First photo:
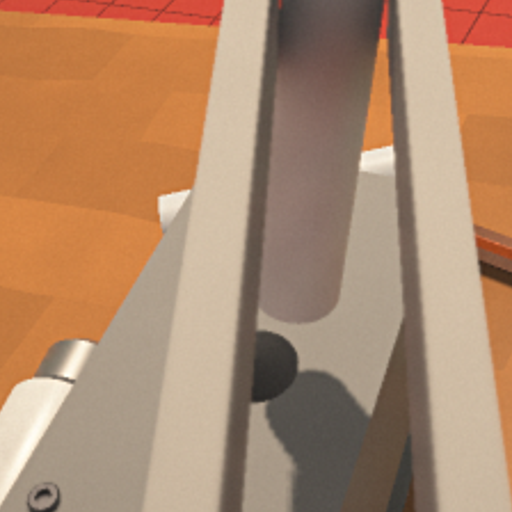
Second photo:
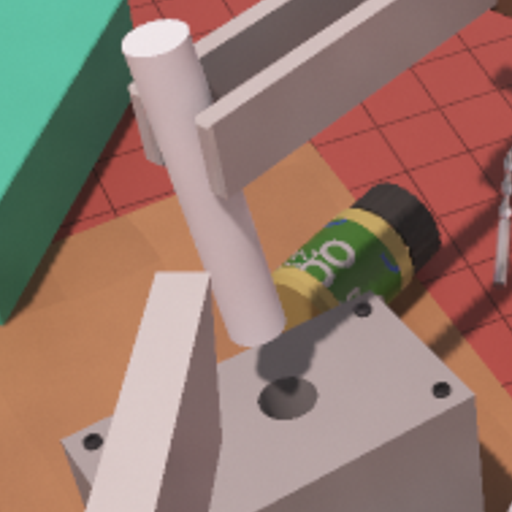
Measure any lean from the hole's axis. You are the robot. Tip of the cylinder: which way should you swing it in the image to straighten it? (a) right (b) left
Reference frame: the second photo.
b
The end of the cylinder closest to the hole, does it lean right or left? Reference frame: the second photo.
It leans right.
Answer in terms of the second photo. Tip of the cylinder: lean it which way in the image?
Left
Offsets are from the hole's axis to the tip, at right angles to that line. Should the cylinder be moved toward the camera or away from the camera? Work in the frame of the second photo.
toward the camera
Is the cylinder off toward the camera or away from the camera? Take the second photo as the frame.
away from the camera
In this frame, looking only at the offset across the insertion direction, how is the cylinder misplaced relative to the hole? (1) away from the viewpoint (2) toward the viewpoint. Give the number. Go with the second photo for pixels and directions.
1
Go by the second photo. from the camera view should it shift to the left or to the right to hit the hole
to the right
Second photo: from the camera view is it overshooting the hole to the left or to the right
to the left
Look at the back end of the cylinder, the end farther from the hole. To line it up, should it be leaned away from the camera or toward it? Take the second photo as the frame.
Toward it
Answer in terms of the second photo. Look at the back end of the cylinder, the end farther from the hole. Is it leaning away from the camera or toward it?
Away
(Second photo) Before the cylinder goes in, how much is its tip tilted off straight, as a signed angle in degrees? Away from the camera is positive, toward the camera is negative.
-3°
